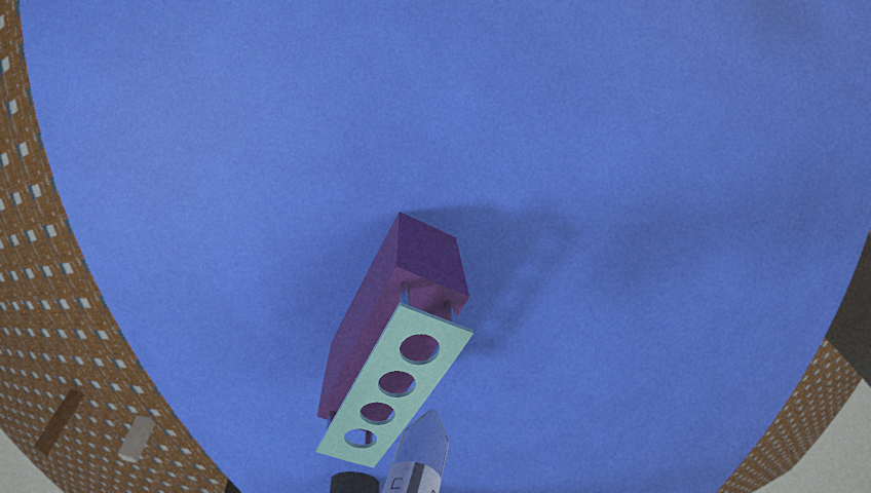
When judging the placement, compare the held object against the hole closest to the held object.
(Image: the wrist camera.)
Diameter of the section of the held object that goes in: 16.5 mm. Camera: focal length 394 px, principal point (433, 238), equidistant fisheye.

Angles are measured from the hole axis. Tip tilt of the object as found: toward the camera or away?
As found, the tip is tilted 6° away from the camera.

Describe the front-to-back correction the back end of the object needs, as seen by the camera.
Leaning away from the camera

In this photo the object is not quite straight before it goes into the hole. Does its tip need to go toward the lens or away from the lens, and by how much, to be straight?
Toward the lens, 6°

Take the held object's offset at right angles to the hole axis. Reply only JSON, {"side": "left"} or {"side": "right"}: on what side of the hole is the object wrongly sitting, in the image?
{"side": "right"}

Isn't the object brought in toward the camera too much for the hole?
No

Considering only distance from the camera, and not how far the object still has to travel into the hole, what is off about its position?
It is too far from the camera

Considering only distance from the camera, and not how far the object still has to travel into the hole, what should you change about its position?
Move it closer to the camera

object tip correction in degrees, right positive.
-15

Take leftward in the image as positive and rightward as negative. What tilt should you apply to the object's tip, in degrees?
15°
